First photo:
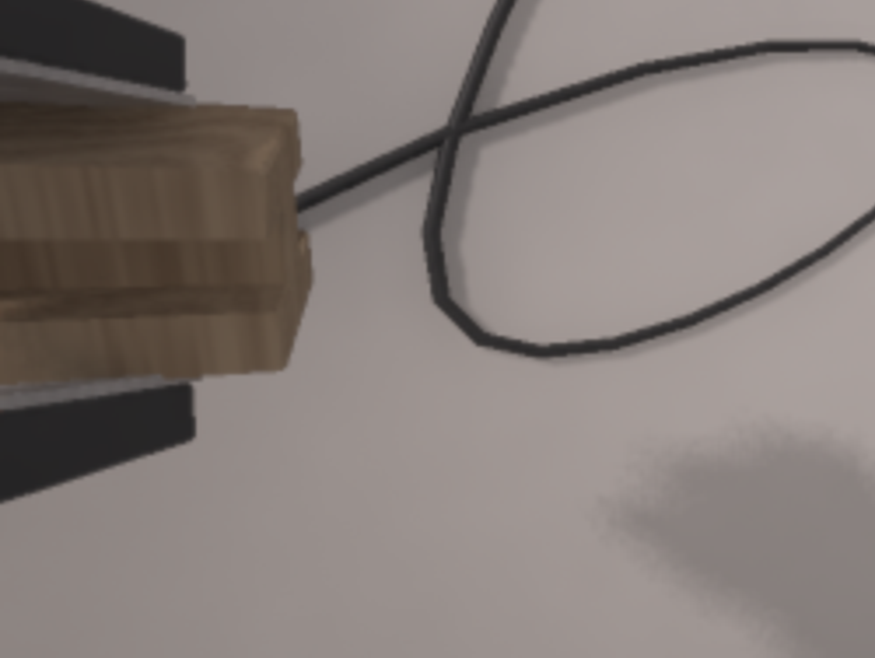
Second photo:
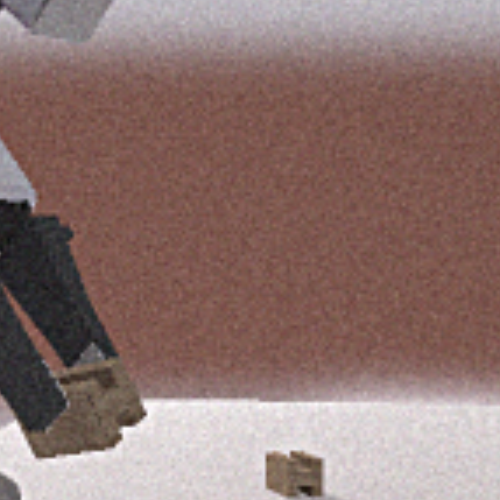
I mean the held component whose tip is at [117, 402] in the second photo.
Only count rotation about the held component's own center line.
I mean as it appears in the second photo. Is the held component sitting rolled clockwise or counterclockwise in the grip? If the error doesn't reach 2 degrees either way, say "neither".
Counterclockwise
